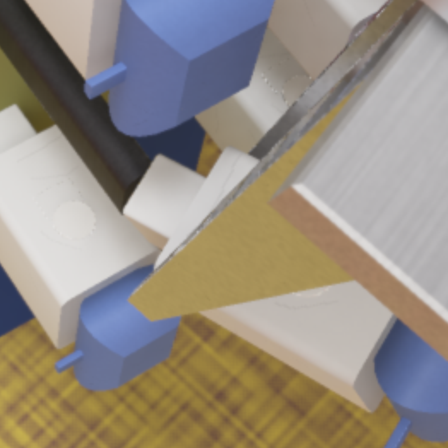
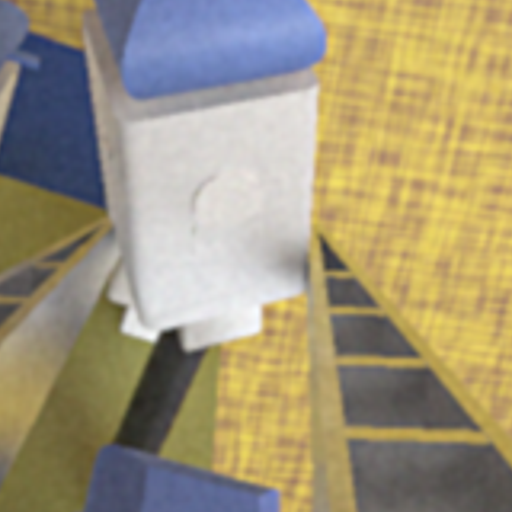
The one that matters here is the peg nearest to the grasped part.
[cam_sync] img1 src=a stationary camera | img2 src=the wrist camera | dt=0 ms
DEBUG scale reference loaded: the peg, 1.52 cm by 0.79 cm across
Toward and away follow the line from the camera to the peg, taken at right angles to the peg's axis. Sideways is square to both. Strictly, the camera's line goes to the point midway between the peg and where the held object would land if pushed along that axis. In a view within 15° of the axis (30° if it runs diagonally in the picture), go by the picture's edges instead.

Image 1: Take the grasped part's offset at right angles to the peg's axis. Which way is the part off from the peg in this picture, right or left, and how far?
Right, 1.4 mm
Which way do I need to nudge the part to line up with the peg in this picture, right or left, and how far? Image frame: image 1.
Left, 1.4 mm
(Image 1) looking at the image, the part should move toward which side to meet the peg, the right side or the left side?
the left side
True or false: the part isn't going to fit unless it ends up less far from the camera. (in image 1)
False
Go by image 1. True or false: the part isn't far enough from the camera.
True
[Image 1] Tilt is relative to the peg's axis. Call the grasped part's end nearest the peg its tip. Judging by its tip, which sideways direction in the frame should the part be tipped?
Right
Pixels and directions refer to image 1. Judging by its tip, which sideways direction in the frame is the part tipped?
Left
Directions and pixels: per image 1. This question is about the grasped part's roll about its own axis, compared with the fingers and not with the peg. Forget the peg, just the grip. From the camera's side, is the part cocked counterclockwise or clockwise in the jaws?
counterclockwise
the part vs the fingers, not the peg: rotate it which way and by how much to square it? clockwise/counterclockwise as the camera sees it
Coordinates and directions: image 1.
clockwise, 21°
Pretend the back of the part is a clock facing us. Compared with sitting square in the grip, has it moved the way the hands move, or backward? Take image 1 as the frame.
It has moved backward, 21°.
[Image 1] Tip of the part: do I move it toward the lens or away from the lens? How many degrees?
Toward the lens, 4°
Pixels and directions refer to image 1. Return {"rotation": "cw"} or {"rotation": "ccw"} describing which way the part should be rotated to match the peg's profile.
{"rotation": "cw"}
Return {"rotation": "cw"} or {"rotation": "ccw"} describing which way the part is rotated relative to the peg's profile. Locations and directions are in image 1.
{"rotation": "ccw"}
